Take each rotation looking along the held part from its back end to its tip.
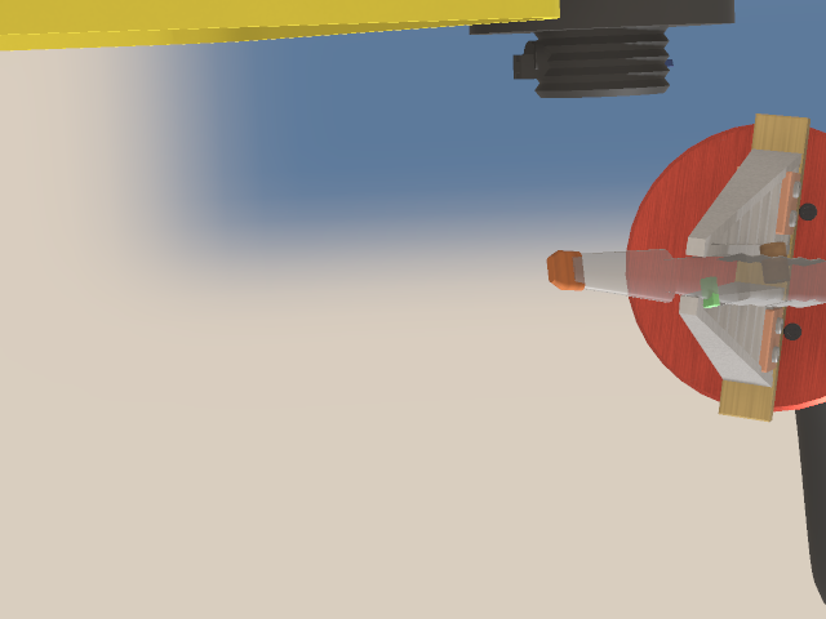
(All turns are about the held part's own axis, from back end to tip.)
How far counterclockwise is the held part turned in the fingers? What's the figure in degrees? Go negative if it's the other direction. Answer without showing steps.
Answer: -18
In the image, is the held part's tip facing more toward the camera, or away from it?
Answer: toward
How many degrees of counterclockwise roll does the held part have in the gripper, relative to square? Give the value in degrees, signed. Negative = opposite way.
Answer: -18
